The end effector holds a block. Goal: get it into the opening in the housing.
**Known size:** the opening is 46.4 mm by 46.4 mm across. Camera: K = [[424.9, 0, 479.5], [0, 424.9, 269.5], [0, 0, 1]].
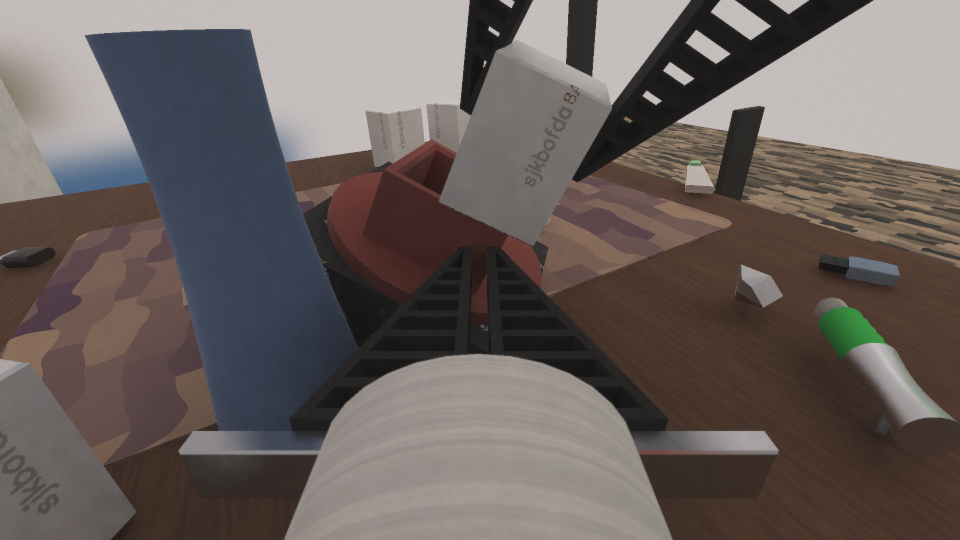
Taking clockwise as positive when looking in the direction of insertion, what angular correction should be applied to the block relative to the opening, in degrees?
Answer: 3°

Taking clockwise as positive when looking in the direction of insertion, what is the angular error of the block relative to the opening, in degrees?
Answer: -3°

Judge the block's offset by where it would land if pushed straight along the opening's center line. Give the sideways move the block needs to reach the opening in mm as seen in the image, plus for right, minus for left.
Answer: -17 mm

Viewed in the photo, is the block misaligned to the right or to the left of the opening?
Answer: Right

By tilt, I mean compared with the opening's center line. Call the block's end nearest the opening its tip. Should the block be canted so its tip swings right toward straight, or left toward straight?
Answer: Left

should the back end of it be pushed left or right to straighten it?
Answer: right

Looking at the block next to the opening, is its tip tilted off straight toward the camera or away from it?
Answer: Its tip is tilted off away from the camera.

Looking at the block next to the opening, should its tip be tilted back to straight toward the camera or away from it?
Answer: Its tip should be tilted back toward the camera.

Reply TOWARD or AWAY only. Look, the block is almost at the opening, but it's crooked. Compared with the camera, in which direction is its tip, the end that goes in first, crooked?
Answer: AWAY

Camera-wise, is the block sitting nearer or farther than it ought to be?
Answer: nearer
